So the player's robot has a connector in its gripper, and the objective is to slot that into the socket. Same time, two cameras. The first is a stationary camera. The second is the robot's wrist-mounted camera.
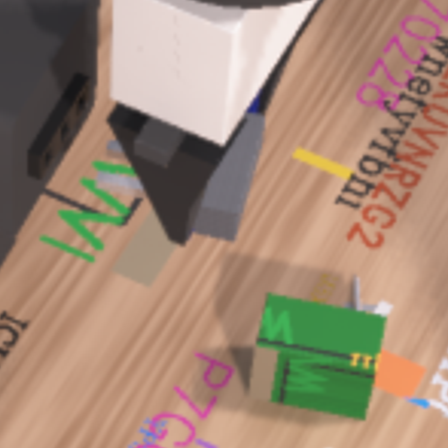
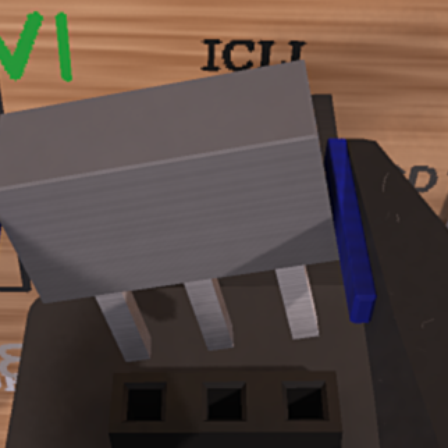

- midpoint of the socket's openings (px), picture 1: (65, 128)
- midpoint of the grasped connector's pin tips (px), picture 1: (107, 147)
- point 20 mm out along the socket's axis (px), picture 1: (128, 151)
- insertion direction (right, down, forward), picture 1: [-0.92, -0.37, 0.16]
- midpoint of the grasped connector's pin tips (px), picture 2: (220, 338)
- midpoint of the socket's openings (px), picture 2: (224, 401)
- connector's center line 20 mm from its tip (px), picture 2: (190, 250)
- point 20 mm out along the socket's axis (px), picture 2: (220, 321)
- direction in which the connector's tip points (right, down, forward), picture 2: [0.23, 0.72, 0.66]
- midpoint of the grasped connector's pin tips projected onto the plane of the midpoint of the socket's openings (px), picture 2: (222, 389)
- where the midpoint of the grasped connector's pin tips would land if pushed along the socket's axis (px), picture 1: (66, 132)
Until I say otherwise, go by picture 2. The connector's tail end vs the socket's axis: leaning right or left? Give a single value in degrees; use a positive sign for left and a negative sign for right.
10
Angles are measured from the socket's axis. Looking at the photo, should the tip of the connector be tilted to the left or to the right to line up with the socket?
To the left.
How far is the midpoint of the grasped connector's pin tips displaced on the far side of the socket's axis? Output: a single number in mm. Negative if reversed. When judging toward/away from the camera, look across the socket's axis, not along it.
2.1
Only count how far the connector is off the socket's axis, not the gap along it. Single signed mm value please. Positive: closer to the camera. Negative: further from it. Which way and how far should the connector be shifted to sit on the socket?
2.1
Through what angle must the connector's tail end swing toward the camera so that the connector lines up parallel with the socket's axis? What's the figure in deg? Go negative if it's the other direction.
0
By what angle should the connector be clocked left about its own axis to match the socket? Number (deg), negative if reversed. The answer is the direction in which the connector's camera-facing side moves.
2
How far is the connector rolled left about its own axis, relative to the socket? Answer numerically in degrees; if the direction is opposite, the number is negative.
-2
